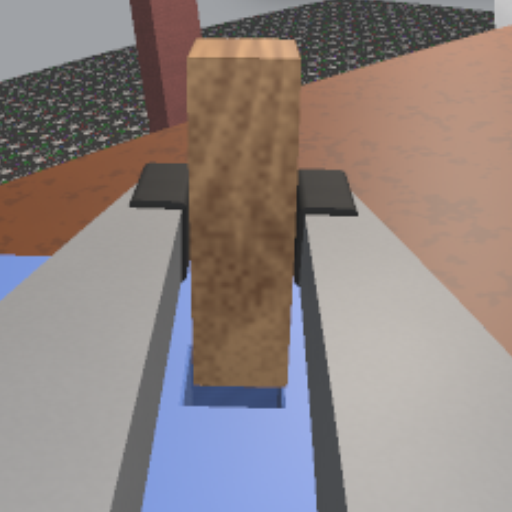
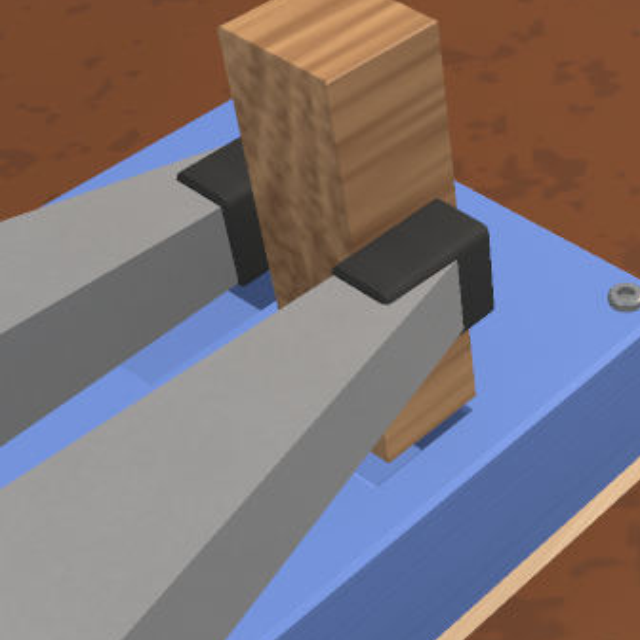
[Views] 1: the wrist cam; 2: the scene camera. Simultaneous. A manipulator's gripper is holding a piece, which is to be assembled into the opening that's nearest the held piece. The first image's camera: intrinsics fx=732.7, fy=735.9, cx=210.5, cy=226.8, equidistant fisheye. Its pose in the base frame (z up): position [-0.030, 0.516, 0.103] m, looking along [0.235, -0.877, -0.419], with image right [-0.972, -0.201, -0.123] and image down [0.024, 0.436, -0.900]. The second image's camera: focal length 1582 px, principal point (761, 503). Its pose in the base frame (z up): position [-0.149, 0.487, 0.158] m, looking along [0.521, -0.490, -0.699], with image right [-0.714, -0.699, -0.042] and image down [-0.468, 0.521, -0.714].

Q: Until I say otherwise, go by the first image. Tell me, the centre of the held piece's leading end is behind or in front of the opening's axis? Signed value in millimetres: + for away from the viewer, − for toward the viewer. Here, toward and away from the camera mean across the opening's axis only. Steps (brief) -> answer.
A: The first image: tip at (241, 360), opening at (233, 375)
The second image: tip at (388, 402), opening at (375, 416)
Let g be the gap along the axis, d the offset away from the first image's camera, and s the offset to the right in the first image
s ≈ 1.2 mm
In the first image it looks 2.6 mm out along the axis: 0.8 g + 0.6 d = 2.6
In the second image it looks 1.9 mm across the axis (right is positive): 0.78 d + 0.63 s = 1.9
Solving: g = 2.2 mm, d = 1.5 mm
=> 1.5
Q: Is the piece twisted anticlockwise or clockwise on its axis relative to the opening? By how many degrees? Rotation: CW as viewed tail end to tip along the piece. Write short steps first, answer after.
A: Across its tip, its midline runs from (196, 359) to (285, 361)
Matched to the opening, that would run from (196, 359) to (285, 361)
So it's rolled about 0°
=> 0°
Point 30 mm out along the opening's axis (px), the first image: (236, 217)
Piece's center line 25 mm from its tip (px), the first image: (243, 229)
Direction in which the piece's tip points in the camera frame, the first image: [0.01, 0.91, 0.42]
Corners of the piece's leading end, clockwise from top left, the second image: (299, 408), (388, 345), (476, 397), (389, 464)
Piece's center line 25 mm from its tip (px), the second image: (364, 247)
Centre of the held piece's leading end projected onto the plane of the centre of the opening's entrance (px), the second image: (390, 414)
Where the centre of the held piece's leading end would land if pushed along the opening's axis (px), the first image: (240, 370)
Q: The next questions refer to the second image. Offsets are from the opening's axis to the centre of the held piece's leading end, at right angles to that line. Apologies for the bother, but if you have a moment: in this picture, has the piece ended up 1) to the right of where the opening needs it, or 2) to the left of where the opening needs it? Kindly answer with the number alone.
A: 1
